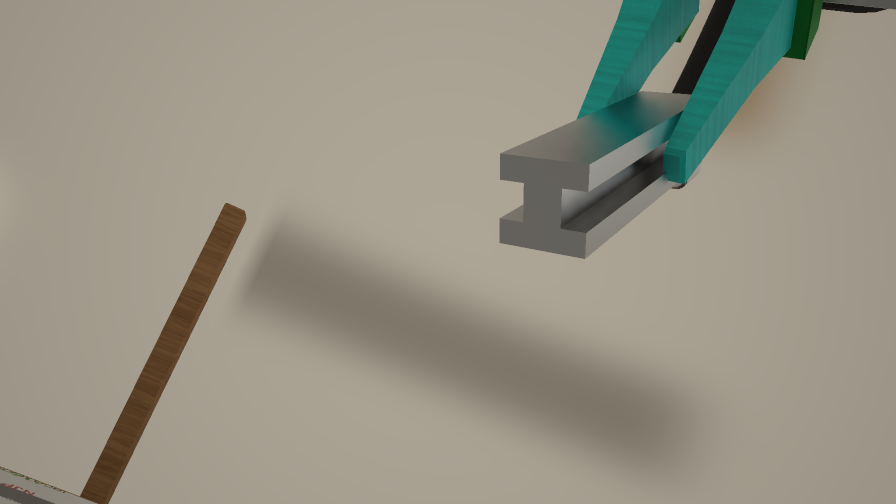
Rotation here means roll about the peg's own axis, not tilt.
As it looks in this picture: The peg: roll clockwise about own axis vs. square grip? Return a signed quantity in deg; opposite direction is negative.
-6
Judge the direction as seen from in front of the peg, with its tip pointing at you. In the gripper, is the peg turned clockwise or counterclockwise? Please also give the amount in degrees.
Counterclockwise, 6°
